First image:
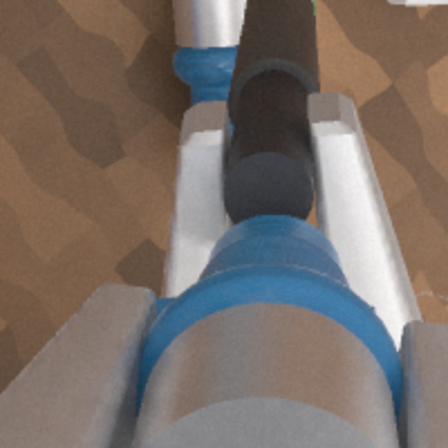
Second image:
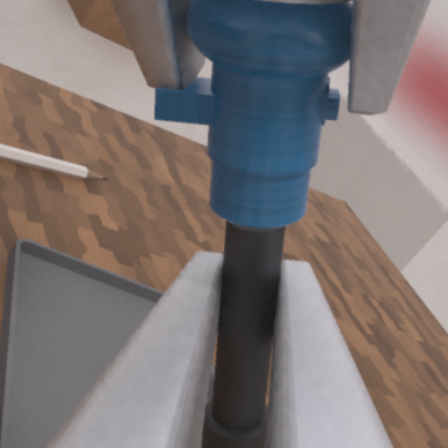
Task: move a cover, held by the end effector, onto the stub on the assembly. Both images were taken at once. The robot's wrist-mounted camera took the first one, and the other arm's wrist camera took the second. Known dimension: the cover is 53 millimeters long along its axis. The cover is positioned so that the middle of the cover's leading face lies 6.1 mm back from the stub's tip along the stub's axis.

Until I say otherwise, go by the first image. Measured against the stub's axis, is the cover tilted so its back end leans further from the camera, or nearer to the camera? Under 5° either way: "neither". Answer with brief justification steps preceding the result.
Leading end at [274, 279]
30 mm back along its center line: [268, 397]
If it were straight, that would be at [268, 395]
The difference has a component of 1.4 px further from the camera
At about 9.85 px/mm, that's 1.4 / 9.85 = 0.1 mm
Its back end leans asin(0.1 / 30) = 0° that way
Final answer: neither

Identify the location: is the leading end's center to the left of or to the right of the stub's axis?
right

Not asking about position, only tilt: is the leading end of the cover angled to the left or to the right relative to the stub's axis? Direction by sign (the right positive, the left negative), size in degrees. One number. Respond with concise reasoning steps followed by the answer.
Leading end at [274, 279]
30 mm back along its center line: [268, 397]
If it were straight, that would be at [268, 395]
The difference has a component of 0.1 px to the left
At about 10.81 px/mm, that's 0.1 / 10.81 = 0.0 mm
Its back end leans asin(0.0 / 30) = 0° that way
Final answer: 0

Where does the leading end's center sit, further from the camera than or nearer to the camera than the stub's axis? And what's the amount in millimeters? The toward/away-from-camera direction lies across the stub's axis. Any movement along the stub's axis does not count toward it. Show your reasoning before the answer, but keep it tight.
The first image: leading end at [274, 279], stub at [268, 195]
The second image: leading end at [257, 206], stub at [256, 217]
Let g be the gap along the axis, d the offset away from the first image's camera, and s the offset to the right in the first image
s ≈ 1.2 mm
In the first image it looks 9.4 mm out along the axis: 0.3 g + 0.95 d - 0.01 s = 9.4
In the second image it looks 1.9 mm out along the axis: 0.9 g - 0.44 d - 0.07 s = 1.9
Solving: g = 6.1 mm, d = 8.0 mm
Final answer: 8.0 mm further
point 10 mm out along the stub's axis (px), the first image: [266, 223]
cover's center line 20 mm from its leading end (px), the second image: [268, 87]
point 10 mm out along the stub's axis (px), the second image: [261, 165]
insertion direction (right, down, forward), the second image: [-0.09, 0.91, 0.41]
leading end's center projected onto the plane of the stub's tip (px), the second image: [254, 239]
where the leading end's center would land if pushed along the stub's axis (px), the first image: [274, 260]
